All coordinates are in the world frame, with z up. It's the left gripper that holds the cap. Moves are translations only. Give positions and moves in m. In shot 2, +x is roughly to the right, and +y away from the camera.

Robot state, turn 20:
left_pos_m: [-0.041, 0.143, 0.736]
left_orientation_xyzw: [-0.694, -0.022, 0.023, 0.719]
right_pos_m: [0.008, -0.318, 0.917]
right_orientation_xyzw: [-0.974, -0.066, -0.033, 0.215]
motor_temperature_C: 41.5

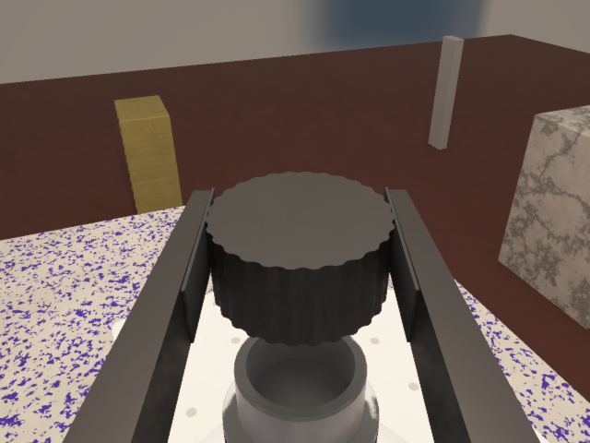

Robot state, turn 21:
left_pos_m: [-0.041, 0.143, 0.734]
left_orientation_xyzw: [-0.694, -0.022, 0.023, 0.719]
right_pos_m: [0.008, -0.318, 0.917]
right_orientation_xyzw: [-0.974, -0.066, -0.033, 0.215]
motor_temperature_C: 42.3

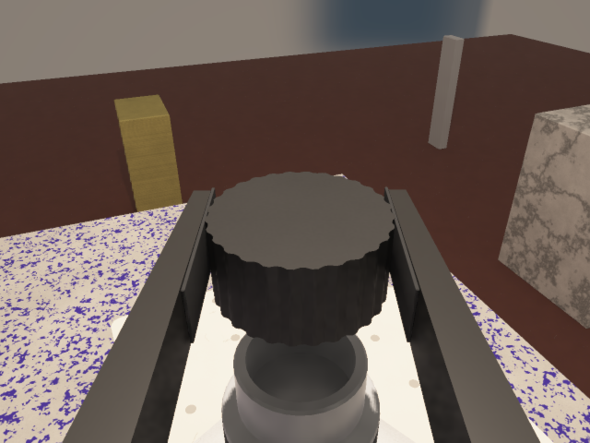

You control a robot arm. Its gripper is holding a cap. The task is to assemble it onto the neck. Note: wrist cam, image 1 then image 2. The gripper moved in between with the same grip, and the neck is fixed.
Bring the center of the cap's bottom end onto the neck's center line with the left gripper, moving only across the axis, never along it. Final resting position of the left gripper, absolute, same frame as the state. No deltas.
[-0.041, 0.143, 0.734]

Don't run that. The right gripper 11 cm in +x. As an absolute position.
[0.118, -0.318, 0.917]

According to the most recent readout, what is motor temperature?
42.3 C
